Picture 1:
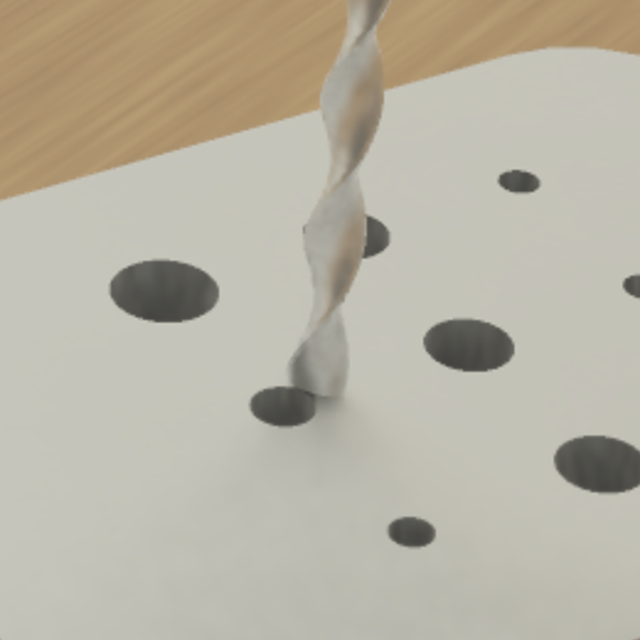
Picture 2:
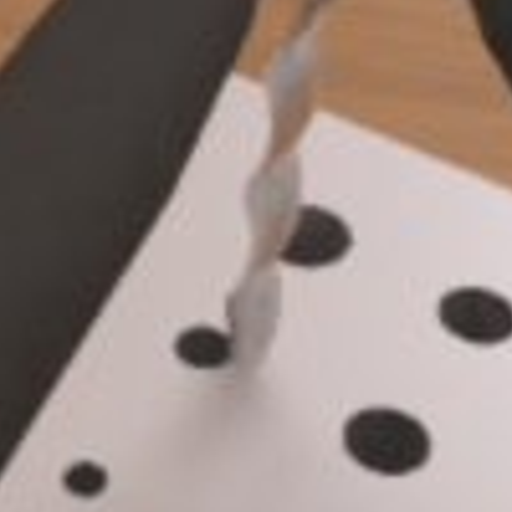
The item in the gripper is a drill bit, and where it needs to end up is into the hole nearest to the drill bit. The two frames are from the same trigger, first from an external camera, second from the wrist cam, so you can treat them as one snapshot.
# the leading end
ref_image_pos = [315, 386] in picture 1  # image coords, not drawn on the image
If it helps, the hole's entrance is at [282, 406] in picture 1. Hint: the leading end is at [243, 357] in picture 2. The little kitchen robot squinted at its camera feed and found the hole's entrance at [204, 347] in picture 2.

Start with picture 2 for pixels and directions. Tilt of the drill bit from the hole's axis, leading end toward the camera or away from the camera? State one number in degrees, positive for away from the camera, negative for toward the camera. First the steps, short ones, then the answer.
Leading end at [243, 357]
20 mm back along its center line: [286, 119]
If it were straight, that would be at [264, 115]
The difference has a component of 0.8 px toward the camera
At about 9.96 px/mm, that's 0.8 / 9.96 = 0.1 mm
Its back end leans asin(0.1 / 20) = 0° that way
Answer: 0
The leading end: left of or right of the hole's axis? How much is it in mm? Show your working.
Leading end at [243, 357], hole at [204, 347]
Gap along the axis ≈ 0.2 mm
Pushed straight in, it lands at [243, 359]
Its miss has a component of 40.2 px right
Scale that way ≈ 14.94 px/mm
Offset = 40.2 / 14.94 = 2.7 mm
Answer: right, 2.7 mm
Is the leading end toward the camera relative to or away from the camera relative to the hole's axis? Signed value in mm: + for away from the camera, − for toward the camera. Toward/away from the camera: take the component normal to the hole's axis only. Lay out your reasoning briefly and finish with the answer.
Picture 2: leading end at [243, 357], hole at [204, 347]
Picture 1: leading end at [315, 386], hole at [282, 406]
Let g be the gap along the axis, d the offset away from picture 2's camera, and s the offset to the right in picture 2
s ≈ 2.7 mm
In picture 2 it looks -0.4 mm out along the axis: 0.72 g + 0.69 d - 0.01 s = -0.4
In picture 1 it looks 1.9 mm across the axis (right is positive): -0.9 d + 0.44 s = 1.9
Solving: g = 0.2 mm, d = -0.8 mm
Answer: -0.8
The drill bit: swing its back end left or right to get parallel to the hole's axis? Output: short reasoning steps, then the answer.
Leading end at [243, 357]
20 mm back along its center line: [286, 119]
If it were straight, that would be at [264, 115]
The difference has a component of 22.2 px right
At about 16.17 px/mm, that's 22.2 / 16.17 = 1.4 mm
Its back end leans asin(1.4 / 20) = 4° that way, so its leading end points left
Answer: left
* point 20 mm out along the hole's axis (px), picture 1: [305, 126]
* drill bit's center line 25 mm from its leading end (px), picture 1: [361, 22]
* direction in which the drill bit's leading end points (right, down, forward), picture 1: [-0.11, 0.90, 0.42]
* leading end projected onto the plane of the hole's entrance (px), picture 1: [315, 389]
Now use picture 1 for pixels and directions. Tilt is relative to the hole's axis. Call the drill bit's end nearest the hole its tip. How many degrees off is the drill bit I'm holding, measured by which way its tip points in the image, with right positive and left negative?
-2°
